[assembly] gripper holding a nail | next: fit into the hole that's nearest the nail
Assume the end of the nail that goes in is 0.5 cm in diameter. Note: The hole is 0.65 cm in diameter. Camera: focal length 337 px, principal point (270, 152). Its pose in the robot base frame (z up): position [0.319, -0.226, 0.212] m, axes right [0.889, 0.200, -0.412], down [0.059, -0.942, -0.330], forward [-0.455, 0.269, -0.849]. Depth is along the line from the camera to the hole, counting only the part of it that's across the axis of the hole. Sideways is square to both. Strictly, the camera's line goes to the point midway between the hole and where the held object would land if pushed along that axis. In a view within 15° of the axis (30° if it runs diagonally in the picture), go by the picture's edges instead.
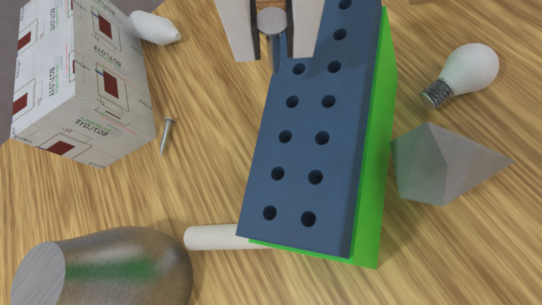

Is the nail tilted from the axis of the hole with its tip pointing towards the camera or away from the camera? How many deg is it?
13° away
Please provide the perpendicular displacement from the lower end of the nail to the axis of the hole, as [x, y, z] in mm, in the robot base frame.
[1.3, -3.1, 0.0]
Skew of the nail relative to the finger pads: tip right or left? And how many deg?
0°
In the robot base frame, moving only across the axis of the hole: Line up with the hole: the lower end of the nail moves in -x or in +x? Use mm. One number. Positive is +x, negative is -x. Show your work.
Move right ≈ -1.2 mm, along [0.73, 0.69, 0.00]
Move away from the camera ≈ -3.1 mm, along [-0.69, 0.73, 0.00]
x: -1.2 × 0.73 + -3.1 × -0.69 = 1.3 mm
=> 1.3
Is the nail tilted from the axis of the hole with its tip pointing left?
Yes
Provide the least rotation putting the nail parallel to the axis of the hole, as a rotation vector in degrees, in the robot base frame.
[3, -22, 0]
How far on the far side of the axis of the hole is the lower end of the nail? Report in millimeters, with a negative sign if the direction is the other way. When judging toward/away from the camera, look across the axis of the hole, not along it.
3.1
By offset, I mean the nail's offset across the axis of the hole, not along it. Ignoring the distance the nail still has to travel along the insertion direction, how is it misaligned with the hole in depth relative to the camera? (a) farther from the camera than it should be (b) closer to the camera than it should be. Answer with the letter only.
a
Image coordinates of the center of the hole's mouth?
(292, 101)
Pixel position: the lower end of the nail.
(275, 75)
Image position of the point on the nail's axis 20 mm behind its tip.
(273, 45)
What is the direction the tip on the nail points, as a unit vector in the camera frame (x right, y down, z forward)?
[0.05, 0.33, 0.94]
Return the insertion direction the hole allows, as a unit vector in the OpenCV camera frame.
[0.41, 0.33, 0.85]
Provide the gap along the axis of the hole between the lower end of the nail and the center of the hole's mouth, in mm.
18.2
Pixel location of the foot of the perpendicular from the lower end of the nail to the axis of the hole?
(276, 81)
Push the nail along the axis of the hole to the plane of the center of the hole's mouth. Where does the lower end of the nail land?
(290, 95)
